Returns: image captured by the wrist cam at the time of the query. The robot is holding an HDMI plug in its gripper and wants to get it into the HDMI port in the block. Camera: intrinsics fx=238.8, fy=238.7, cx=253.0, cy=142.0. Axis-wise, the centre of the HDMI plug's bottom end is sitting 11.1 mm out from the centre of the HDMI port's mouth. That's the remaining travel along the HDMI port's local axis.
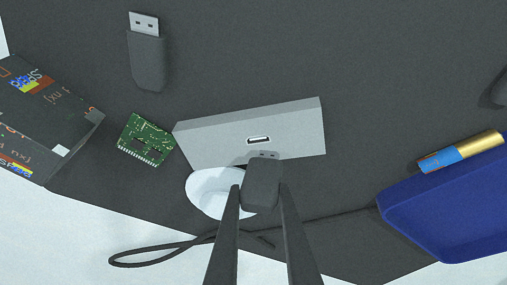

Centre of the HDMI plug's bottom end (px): (268, 153)
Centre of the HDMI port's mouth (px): (257, 139)
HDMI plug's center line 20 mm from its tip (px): (262, 177)
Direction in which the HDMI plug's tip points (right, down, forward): [0.19, -0.62, 0.76]
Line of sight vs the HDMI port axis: 39.2 degrees
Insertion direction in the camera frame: [0.09, -0.64, 0.77]
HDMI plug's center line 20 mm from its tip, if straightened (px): (266, 178)
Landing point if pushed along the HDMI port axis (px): (268, 141)

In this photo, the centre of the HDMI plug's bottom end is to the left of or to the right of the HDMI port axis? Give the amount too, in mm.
7.2 mm right

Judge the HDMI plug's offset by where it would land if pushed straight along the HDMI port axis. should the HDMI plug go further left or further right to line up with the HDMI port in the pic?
further left

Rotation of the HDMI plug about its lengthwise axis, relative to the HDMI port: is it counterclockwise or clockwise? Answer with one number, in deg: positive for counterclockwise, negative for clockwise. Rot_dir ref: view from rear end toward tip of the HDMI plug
-12.7

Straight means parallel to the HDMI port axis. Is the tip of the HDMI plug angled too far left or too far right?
Too far right

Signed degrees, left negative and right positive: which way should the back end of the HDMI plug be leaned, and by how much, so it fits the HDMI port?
+5.8°

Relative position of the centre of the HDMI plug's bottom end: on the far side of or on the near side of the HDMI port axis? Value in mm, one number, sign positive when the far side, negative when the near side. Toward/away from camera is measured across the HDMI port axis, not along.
0.7

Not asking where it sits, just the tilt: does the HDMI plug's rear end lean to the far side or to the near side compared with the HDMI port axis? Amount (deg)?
0.4 degrees to the near side
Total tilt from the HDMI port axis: 5.8 degrees
